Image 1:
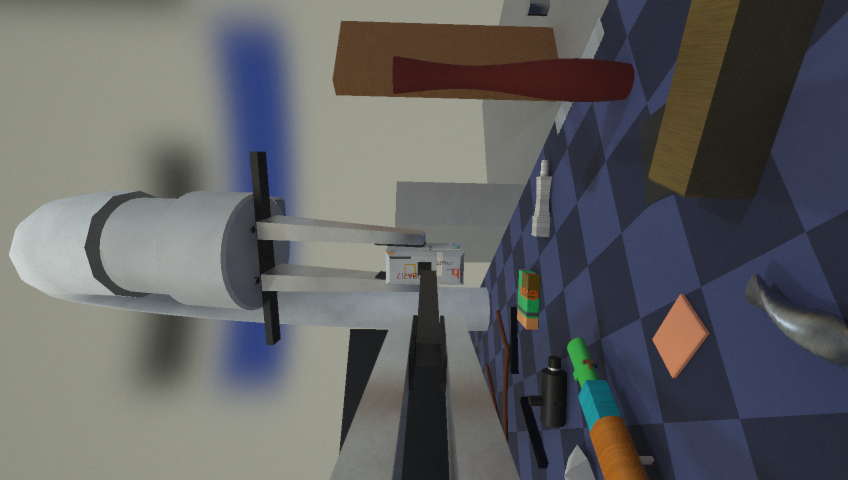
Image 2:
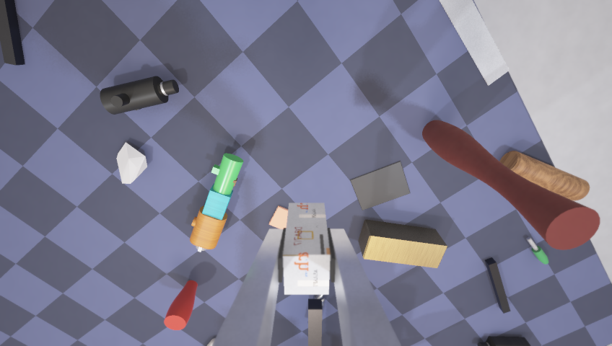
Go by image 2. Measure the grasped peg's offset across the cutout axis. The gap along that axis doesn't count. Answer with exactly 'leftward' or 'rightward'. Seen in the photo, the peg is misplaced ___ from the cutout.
rightward
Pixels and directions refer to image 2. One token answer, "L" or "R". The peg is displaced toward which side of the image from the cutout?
R
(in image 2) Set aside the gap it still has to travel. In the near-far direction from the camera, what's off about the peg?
It's too far from the camera.
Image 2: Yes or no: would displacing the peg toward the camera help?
Yes
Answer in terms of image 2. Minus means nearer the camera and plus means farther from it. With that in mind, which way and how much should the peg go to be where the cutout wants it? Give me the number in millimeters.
-2.5 mm
